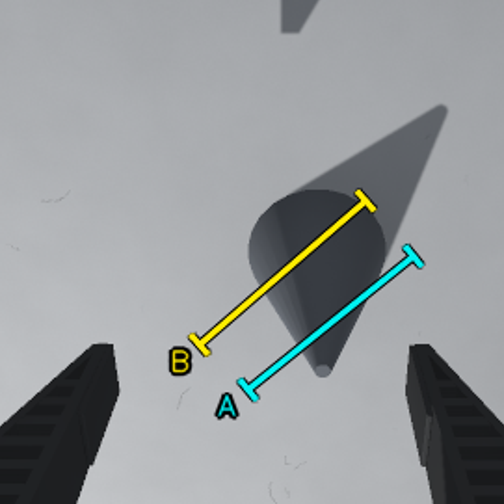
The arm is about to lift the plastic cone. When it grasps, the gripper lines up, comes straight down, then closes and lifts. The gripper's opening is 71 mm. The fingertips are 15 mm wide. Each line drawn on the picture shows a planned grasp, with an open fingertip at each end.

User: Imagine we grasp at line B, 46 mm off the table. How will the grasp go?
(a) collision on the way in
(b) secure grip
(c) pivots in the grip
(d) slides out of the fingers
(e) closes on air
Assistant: e
